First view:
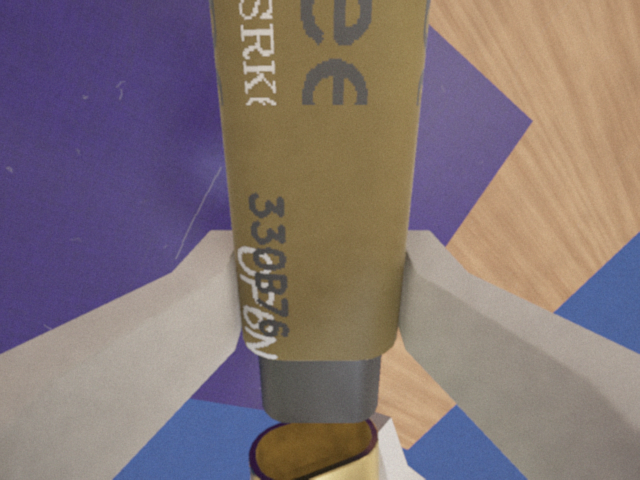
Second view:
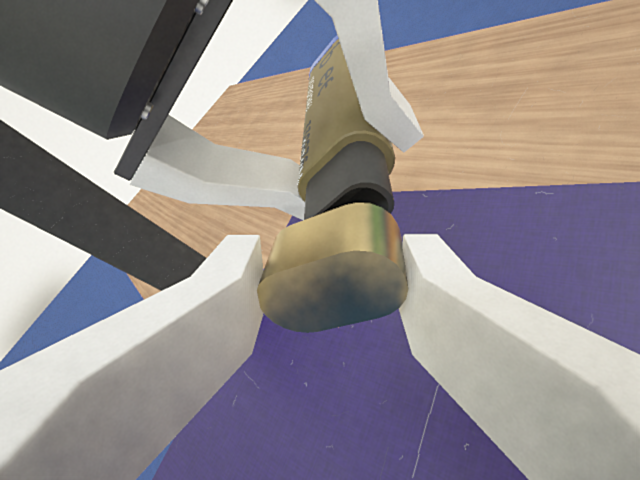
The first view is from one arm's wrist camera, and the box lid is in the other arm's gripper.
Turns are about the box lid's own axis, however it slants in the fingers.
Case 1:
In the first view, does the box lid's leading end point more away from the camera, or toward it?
Toward
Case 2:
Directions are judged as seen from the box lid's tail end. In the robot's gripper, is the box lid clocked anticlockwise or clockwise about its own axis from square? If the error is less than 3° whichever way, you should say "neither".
Anticlockwise
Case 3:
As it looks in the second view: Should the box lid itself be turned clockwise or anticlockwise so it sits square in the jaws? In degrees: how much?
Clockwise, 25°
